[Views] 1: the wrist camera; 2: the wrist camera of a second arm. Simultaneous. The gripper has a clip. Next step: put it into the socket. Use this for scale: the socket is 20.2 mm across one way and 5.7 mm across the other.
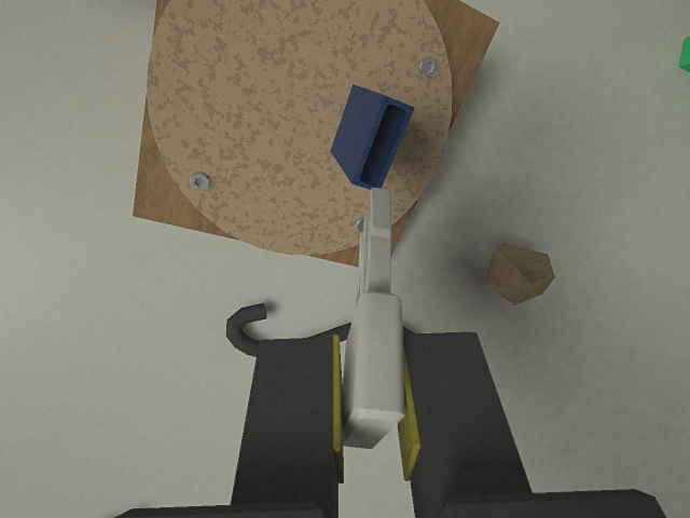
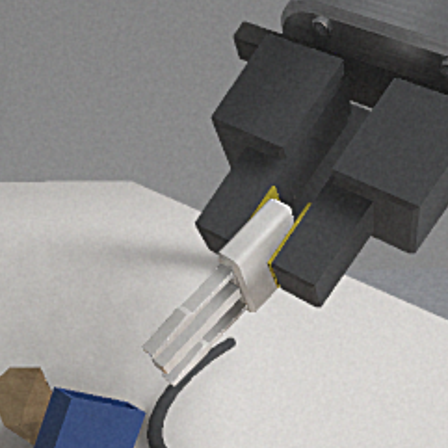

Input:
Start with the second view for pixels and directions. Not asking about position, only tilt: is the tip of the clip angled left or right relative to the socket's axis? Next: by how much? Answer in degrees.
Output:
24° left
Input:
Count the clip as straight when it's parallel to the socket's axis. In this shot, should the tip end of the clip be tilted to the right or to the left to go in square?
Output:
It should be tilted to the right.
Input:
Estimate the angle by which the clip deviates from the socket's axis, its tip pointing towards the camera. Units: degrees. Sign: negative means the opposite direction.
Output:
+13
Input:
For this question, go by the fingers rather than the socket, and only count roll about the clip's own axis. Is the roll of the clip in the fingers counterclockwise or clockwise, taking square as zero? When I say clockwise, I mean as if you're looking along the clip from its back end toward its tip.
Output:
clockwise
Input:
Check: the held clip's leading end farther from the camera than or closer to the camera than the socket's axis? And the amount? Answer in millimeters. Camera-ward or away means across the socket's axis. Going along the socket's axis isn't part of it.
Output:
9.6 mm farther
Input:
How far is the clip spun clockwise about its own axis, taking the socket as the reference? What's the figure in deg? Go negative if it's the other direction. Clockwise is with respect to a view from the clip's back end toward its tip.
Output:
-15
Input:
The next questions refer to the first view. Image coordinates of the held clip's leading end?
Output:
(374, 214)
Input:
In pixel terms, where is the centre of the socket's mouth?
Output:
(382, 147)
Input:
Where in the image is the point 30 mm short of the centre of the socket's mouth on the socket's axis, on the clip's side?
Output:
(427, 183)
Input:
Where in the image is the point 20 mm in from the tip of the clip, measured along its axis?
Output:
(372, 282)
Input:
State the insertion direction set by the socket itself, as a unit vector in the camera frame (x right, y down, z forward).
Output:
[-0.19, -0.48, 0.85]
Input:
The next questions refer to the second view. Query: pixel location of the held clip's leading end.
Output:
(158, 367)
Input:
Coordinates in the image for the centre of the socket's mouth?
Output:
(101, 400)
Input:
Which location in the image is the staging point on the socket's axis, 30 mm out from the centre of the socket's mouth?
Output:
(142, 281)
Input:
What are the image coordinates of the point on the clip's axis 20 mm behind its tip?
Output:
(211, 311)
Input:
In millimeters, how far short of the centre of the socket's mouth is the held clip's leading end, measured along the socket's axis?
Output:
11.2 mm
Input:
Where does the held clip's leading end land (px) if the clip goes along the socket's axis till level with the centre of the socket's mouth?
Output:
(143, 408)
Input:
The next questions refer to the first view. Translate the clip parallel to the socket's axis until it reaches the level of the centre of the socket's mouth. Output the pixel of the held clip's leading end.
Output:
(363, 199)
